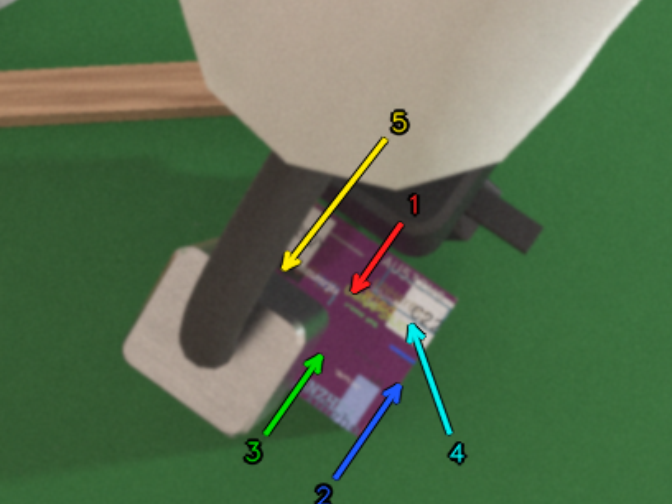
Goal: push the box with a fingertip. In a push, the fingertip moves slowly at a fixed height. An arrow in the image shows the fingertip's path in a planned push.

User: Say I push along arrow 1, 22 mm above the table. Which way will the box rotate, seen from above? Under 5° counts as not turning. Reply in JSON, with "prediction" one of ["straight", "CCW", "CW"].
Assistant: {"prediction": "straight"}

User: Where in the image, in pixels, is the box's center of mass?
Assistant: [335, 317]

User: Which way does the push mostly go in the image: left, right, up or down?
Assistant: down

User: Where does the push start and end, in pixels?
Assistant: From [400, 224] to [354, 290]
